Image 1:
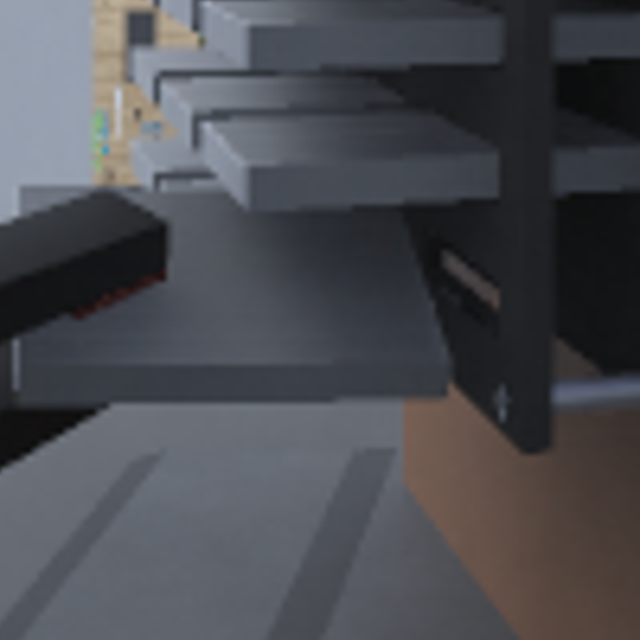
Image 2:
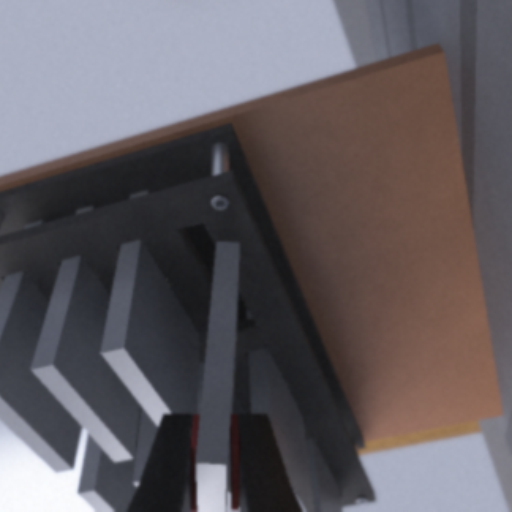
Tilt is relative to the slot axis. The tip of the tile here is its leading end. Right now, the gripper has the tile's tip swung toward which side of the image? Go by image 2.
Right
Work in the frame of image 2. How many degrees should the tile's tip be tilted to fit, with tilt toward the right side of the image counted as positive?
-4°
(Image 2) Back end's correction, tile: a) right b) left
a
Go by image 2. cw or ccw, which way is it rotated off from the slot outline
cw
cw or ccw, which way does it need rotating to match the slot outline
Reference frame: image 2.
ccw
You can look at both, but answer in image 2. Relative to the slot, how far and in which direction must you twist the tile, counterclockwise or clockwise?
Twist it 20° counterclockwise.
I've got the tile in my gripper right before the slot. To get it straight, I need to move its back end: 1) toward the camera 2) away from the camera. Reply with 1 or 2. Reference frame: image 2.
1
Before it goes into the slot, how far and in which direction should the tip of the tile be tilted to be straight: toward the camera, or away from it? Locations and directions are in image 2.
2° away from the camera
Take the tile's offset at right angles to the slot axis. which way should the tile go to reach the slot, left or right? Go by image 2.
left
